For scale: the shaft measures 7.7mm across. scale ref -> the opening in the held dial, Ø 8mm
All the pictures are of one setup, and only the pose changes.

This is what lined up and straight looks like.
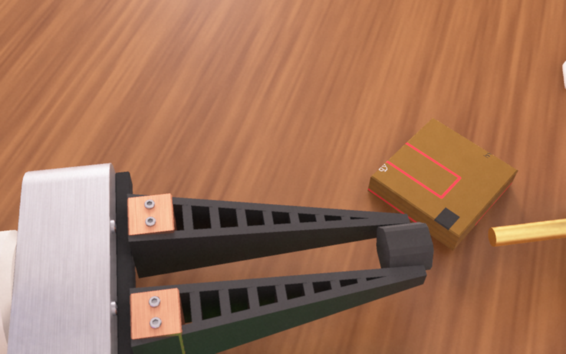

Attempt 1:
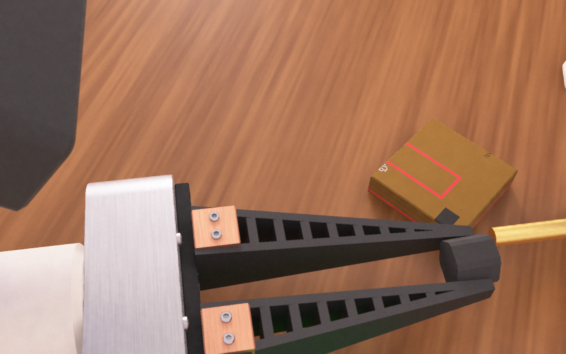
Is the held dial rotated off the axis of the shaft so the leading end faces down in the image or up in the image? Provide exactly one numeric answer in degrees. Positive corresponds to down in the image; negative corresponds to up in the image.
-3
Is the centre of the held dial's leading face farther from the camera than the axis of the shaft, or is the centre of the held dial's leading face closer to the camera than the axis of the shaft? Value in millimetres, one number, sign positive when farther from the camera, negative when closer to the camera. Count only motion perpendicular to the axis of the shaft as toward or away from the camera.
-5
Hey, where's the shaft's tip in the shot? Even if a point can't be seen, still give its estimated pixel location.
(492, 237)
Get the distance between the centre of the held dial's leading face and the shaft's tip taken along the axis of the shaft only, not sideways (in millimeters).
4 mm

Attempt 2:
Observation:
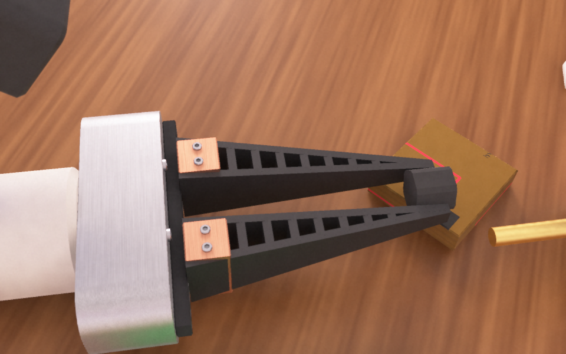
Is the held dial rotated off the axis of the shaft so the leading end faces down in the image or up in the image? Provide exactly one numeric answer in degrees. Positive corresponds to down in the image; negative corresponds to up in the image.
0
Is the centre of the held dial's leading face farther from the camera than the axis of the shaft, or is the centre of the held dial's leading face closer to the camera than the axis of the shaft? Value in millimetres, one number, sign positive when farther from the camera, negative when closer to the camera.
+20
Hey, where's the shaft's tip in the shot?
(492, 237)
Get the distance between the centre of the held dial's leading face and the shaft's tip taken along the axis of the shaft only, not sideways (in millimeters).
8 mm

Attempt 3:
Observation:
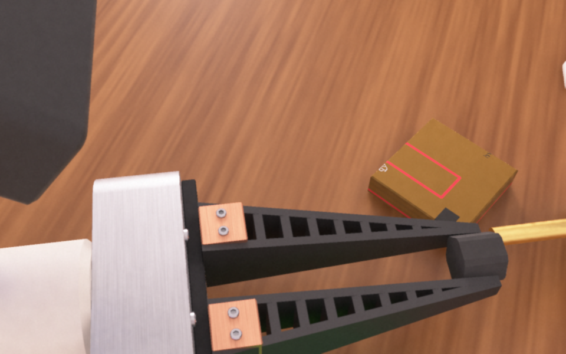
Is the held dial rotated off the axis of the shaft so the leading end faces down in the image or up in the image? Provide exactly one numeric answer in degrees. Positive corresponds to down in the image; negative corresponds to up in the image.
0
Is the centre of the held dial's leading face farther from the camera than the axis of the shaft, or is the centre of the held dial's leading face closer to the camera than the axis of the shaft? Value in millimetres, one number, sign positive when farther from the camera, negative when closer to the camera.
-5
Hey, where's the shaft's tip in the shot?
(492, 237)
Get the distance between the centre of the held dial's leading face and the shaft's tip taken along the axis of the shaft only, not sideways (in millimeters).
1 mm

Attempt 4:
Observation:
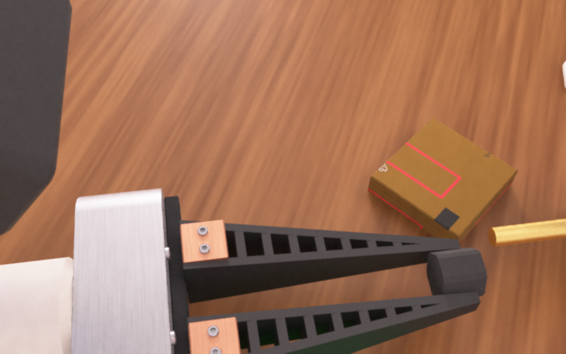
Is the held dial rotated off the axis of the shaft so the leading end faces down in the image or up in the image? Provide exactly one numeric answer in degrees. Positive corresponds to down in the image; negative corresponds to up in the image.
0
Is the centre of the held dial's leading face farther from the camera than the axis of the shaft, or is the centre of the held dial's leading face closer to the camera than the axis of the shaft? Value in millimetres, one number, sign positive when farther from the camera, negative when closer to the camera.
-1
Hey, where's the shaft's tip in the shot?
(492, 237)
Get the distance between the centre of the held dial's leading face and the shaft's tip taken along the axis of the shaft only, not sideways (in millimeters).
9 mm

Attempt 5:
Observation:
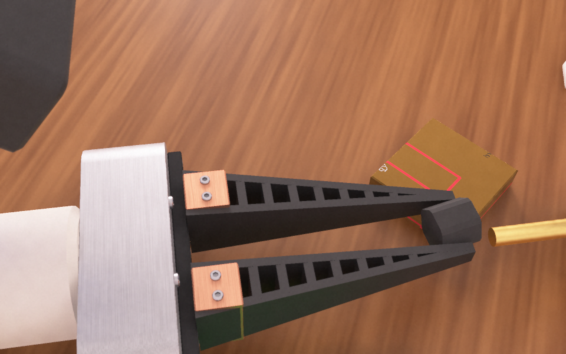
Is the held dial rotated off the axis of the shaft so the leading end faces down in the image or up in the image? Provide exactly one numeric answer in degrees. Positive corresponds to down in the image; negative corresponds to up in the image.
-11
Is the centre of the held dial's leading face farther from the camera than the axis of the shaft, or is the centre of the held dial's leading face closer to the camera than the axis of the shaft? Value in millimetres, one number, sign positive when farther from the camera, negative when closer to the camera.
+5
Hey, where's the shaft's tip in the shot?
(492, 237)
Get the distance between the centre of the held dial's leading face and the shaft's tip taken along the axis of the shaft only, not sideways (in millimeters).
6 mm

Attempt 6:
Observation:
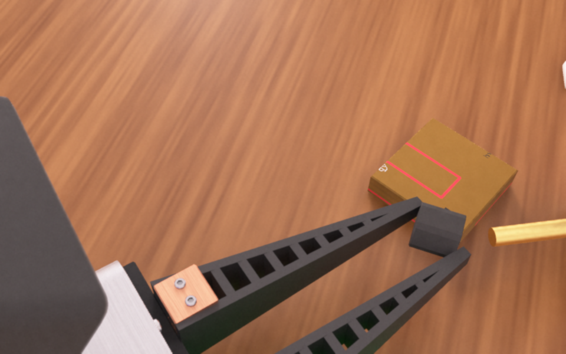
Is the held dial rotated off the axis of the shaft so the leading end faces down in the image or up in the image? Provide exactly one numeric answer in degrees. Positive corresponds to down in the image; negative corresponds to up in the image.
+25
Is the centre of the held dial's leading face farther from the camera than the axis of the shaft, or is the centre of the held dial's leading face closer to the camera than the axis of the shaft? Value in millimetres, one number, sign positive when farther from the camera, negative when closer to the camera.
-3
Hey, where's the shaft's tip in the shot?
(492, 237)
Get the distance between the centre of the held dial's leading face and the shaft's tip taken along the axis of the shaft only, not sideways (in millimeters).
15 mm

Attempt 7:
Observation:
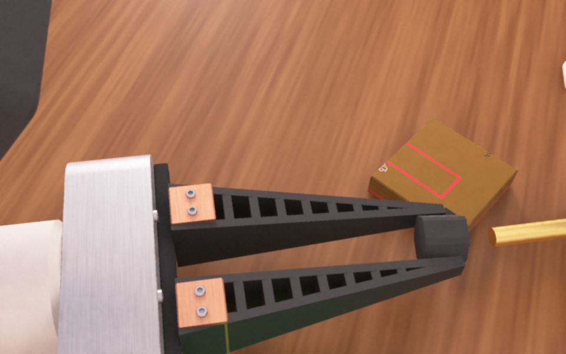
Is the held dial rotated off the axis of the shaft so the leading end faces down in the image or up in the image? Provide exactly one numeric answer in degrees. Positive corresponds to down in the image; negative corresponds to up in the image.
+6
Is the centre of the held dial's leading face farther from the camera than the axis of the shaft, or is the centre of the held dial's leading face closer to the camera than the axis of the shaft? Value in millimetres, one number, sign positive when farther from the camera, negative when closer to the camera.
+1
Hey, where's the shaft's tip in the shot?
(492, 237)
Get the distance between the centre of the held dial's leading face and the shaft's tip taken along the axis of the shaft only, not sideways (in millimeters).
12 mm
